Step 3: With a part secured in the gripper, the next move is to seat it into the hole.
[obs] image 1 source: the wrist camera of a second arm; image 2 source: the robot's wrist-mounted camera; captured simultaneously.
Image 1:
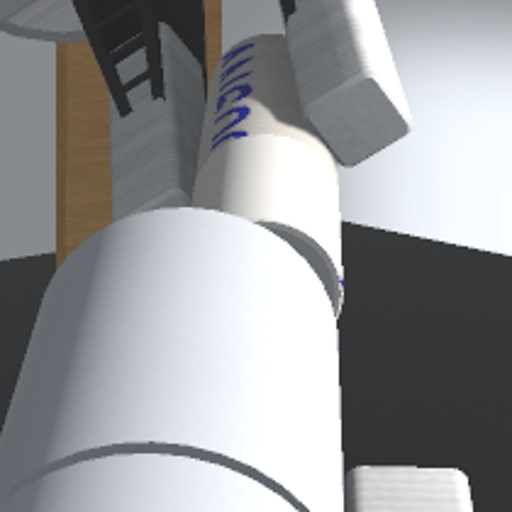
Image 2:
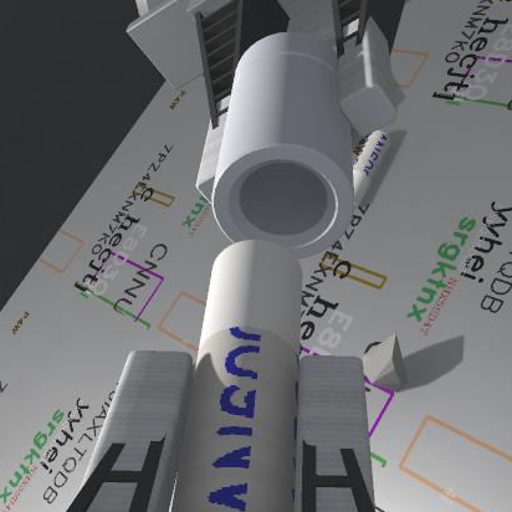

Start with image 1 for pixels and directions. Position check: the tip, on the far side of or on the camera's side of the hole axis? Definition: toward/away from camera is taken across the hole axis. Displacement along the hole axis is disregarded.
far side
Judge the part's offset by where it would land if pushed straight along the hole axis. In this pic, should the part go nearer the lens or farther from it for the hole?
Nearer
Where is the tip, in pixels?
x=261, y=294
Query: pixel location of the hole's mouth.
x=187, y=341
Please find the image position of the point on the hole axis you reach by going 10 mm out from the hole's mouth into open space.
x=195, y=284
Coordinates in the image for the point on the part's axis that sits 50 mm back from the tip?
x=271, y=91
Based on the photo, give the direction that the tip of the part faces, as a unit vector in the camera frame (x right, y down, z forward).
[0.01, 0.39, -0.92]
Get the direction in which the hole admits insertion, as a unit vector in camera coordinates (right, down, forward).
[0.01, 0.39, -0.92]
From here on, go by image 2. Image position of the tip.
x=257, y=273
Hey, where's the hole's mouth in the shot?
x=283, y=205
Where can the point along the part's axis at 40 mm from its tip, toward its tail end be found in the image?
x=235, y=487
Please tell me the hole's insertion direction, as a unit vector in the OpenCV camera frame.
[-0.01, -0.57, 0.82]
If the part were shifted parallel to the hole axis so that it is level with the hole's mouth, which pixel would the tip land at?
x=262, y=228
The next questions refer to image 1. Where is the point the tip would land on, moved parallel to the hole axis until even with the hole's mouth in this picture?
x=257, y=364
